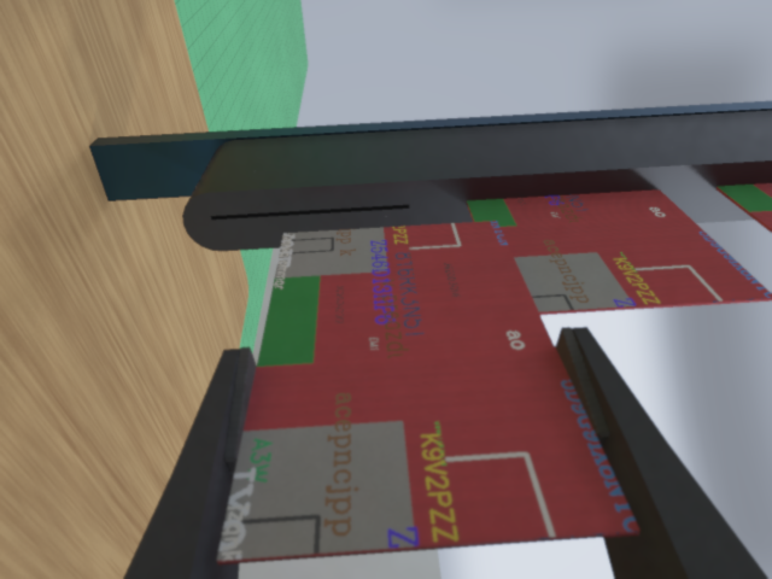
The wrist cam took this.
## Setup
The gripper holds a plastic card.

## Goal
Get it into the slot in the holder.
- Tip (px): (390, 228)
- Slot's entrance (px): (310, 212)
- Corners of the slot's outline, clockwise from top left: (214, 215), (405, 204), (405, 208), (215, 219)
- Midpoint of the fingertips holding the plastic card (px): (406, 355)
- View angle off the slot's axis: 27 degrees
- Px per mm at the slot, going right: 3.7
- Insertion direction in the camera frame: [-0.05, -0.56, 0.82]
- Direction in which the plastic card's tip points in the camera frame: [-0.05, -0.56, 0.82]
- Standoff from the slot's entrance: 14 mm
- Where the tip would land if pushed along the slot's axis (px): (387, 203)
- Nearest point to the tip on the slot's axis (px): (307, 237)
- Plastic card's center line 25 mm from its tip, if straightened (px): (397, 283)
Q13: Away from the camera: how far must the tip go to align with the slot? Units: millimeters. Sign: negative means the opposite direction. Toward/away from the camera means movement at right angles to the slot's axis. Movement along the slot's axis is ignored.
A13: 3
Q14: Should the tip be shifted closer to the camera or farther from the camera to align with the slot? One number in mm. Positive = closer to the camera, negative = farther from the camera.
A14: -3
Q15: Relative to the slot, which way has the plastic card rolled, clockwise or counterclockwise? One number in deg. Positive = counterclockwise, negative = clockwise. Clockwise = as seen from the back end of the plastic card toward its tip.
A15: 0
